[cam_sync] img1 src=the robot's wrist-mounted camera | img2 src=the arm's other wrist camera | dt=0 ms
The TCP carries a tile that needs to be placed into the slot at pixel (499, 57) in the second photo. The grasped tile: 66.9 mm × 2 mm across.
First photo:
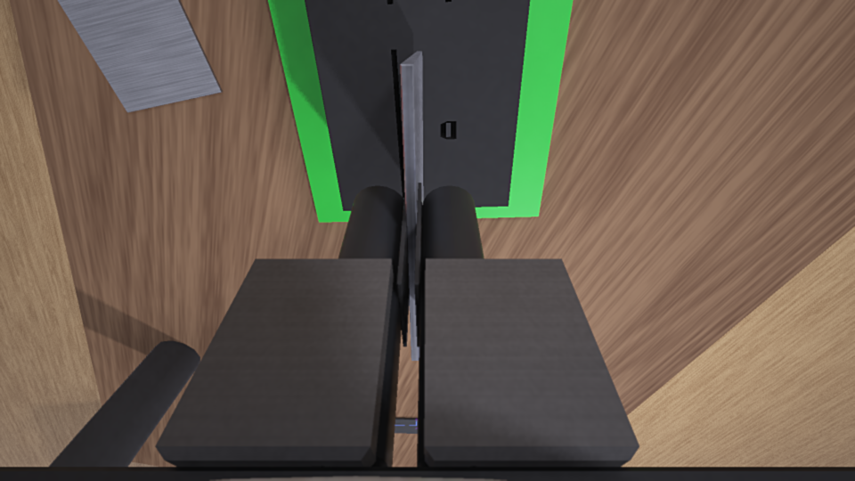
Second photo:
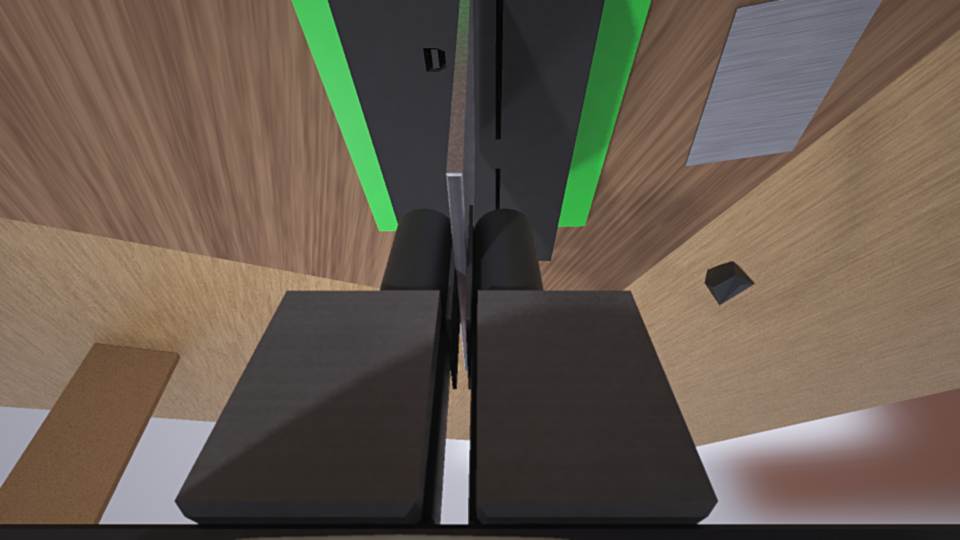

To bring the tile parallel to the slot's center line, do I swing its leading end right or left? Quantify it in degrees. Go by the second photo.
0.2° left
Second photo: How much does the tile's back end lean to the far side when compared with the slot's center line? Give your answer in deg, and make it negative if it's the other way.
+0.1
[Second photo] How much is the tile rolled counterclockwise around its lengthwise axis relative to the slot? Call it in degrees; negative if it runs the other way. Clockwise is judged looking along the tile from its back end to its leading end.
-1.8
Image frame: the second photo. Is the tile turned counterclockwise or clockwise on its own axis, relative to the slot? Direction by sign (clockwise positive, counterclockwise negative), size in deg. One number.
+1.8
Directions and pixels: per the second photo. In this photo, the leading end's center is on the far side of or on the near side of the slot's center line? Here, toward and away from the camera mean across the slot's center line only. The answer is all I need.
Near side
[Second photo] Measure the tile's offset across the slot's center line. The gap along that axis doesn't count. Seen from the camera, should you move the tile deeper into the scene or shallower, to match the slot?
Deeper
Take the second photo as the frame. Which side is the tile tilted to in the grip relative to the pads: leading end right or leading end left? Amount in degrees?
0.0°
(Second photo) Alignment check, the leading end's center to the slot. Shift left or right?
Right
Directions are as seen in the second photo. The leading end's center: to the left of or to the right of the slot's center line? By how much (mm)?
10.0 mm left
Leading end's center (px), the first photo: (420, 136)
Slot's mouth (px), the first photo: (399, 132)
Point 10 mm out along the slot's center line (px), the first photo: (398, 137)
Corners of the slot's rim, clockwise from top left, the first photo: (390, 50), (396, 50), (406, 196), (402, 197)
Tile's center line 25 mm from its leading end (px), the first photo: (419, 151)
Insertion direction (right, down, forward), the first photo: [0.00, -0.52, 0.86]
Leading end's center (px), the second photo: (470, 65)
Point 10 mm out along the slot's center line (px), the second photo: (500, 72)
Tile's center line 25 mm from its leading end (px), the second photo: (469, 105)
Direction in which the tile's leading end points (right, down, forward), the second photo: [0.00, -0.82, 0.58]
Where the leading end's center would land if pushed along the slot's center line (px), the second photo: (471, 57)
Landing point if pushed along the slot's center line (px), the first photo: (421, 132)
